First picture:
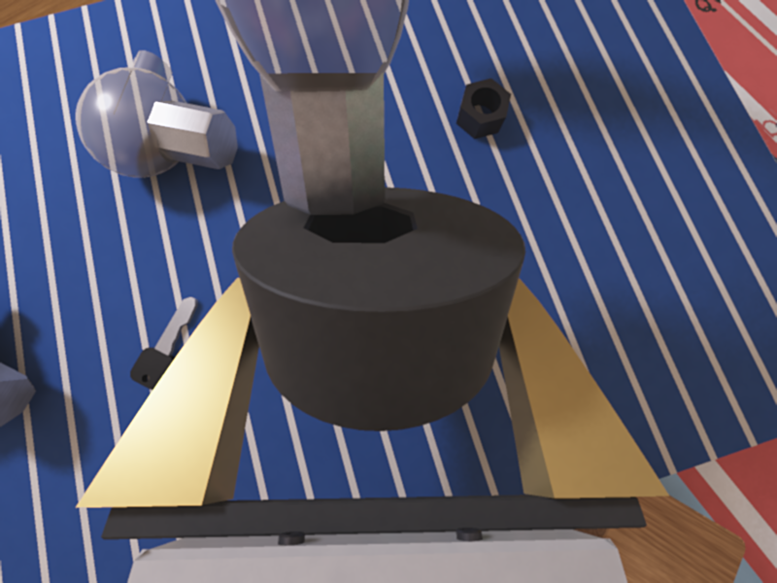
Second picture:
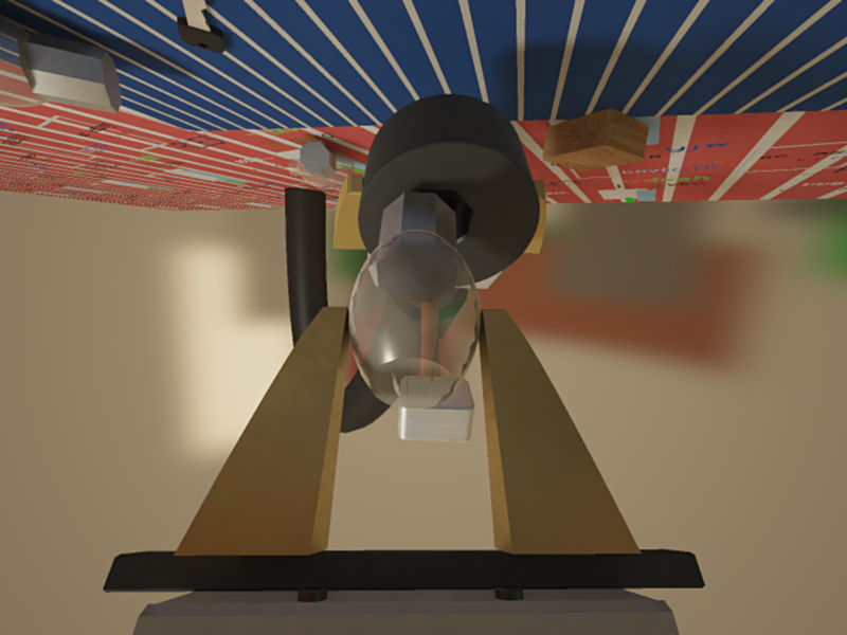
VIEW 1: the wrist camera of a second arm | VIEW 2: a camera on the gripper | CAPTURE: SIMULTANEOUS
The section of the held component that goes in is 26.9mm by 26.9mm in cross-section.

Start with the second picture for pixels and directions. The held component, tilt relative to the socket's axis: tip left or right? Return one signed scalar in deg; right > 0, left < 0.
1
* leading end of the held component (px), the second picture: (419, 221)
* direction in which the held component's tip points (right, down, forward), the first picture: [0.01, 0.83, 0.56]

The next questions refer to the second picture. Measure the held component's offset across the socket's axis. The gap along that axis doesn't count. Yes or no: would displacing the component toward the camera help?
No

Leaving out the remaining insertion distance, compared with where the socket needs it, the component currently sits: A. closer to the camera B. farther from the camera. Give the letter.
A
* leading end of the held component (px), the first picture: (337, 198)
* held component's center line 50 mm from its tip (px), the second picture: (414, 327)
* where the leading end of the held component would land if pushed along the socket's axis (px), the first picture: (338, 214)
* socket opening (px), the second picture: (435, 222)
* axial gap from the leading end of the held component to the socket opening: 4.7 mm
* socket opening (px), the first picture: (361, 219)
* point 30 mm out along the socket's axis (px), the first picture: (357, 94)
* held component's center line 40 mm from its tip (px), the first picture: (319, 12)
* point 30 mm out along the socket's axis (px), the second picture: (438, 277)
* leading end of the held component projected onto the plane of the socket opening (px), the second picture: (419, 213)
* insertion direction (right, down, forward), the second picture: [0.00, -0.82, 0.58]
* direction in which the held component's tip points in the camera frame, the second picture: [0.02, -0.82, 0.58]

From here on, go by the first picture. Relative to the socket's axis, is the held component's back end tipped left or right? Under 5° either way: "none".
none

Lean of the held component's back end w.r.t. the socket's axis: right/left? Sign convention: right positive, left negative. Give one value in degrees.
-1
